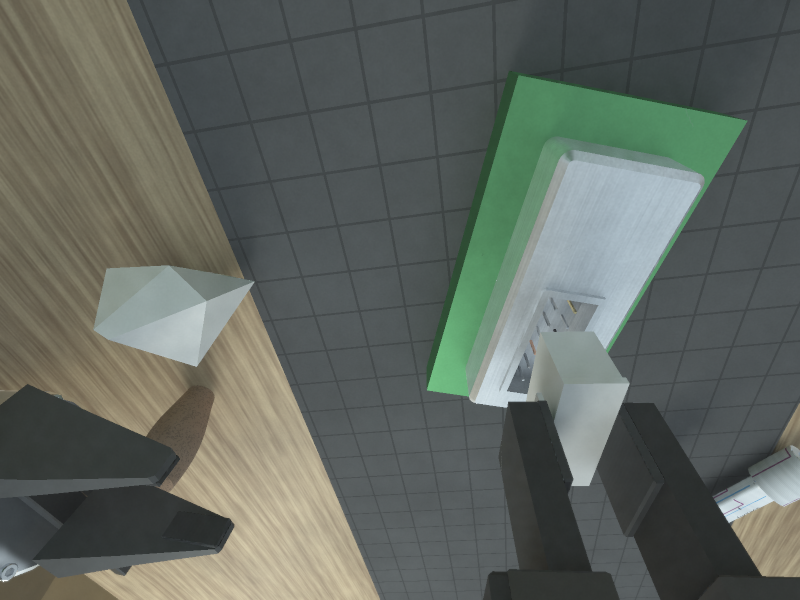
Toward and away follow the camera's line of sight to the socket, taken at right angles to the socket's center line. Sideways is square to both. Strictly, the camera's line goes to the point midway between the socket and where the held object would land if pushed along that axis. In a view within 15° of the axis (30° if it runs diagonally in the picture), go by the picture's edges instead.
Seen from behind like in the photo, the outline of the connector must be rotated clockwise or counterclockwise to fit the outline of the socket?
clockwise
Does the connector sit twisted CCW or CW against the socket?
It sits twisted 11° CCW.
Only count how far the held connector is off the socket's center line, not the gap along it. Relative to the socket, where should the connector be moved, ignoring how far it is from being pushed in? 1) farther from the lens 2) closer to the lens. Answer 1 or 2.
2
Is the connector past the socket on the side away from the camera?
Yes
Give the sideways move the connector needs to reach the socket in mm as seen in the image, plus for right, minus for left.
+2.0 mm
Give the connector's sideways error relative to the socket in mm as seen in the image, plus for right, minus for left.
-2.0 mm
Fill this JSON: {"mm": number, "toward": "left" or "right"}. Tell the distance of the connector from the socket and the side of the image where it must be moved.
{"mm": 2.0, "toward": "right"}
